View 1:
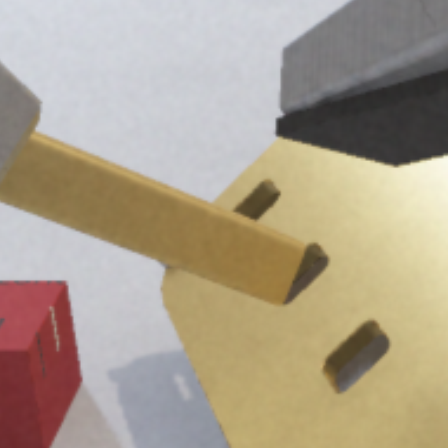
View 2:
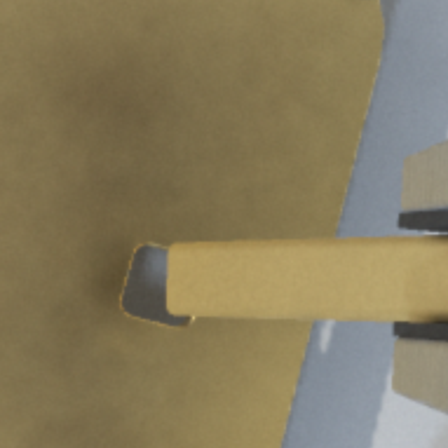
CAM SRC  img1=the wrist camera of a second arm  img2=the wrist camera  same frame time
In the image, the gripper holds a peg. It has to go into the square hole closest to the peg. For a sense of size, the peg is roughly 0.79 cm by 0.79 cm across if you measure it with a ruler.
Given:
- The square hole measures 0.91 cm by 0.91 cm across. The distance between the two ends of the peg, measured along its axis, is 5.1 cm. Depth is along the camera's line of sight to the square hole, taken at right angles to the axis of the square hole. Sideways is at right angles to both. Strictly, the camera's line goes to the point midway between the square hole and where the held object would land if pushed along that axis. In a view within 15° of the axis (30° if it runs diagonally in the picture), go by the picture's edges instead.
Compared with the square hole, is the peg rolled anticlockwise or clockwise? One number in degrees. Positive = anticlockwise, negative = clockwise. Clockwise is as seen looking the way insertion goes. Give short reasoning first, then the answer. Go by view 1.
Across its tip, its midline runs from (267, 300) to (293, 237)
Matched to the square hole, that would run from (264, 297) to (296, 239)
So it's rolled about 12° anticlockwise
Final answer: 12

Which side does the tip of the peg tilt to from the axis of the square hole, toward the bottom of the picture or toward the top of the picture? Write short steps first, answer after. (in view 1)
Tip at (280, 268)
30 mm back along its center line: (45, 176)
If it were straight, that would be at (96, 88)
The difference has a component of 98.7 px toward the bottom of the picture
At about 9.47 px/mm, that's 98.7 / 9.47 = 10.4 mm
Its rear end leans asin(10.4 / 30) = 20° that way, so its tip points toward the top of the picture
Final answer: Up
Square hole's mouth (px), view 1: (355, 355)
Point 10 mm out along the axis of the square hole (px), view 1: (303, 305)
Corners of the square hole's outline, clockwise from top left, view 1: (318, 364), (370, 315), (393, 346), (338, 396)
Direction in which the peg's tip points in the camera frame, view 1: [0.79, 0.24, 0.57]
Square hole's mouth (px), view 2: (164, 286)
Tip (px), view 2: (196, 280)
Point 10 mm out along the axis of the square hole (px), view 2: (189, 286)
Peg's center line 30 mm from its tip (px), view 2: (400, 280)
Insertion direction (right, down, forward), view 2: [-0.54, -0.02, 0.84]
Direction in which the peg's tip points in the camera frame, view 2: [-0.80, -0.01, 0.60]
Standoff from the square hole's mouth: 15.9 mm
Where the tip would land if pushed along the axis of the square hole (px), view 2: (155, 280)
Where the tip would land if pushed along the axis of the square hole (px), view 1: (363, 350)
